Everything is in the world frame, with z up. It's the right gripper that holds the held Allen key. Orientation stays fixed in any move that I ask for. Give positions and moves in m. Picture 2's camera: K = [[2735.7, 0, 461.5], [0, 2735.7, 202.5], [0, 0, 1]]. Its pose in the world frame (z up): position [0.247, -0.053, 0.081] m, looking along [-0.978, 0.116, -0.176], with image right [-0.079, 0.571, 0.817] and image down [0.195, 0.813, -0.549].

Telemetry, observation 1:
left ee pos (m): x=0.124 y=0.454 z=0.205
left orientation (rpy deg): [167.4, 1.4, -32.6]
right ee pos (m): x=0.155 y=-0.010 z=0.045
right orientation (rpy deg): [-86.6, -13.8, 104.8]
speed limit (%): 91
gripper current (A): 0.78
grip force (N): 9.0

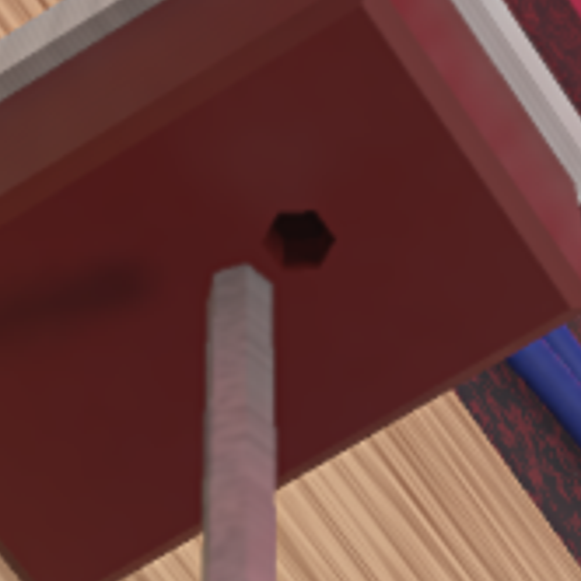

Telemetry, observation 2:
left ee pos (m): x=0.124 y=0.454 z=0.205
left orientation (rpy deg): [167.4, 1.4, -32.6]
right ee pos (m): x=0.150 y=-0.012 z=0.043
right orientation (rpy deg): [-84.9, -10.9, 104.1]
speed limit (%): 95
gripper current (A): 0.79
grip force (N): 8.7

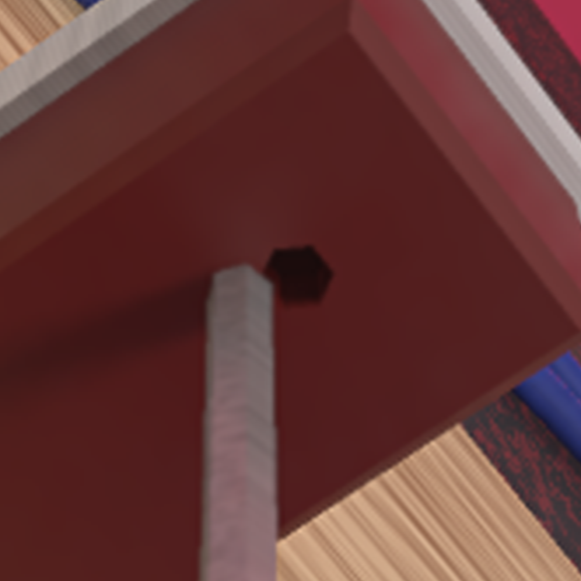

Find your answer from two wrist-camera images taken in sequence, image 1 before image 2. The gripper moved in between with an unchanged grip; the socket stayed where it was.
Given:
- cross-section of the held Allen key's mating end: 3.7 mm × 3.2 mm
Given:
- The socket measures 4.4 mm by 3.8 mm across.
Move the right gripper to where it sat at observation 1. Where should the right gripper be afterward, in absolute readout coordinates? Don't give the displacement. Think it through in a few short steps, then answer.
Now at x=0.150 y=-0.012 z=0.043
Move by x=0.005 y=0.002 z=0.002
x: 0.150 + 0.005 = 0.155
y: -0.012 + 0.002 = -0.010
z: 0.043 + 0.002 = 0.045
Final answer: x=0.155 y=-0.010 z=0.045
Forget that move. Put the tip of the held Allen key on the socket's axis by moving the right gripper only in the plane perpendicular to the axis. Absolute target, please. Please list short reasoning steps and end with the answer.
Now at x=0.150 y=-0.012 z=0.043
Move by x=0.000 y=0.001 z=0.003
x: 0.150 + 0.000 = 0.150
y: -0.012 + 0.001 = -0.011
z: 0.043 + 0.003 = 0.046
Final answer: x=0.150 y=-0.011 z=0.046
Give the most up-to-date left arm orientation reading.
[167.4, 1.4, -32.6]
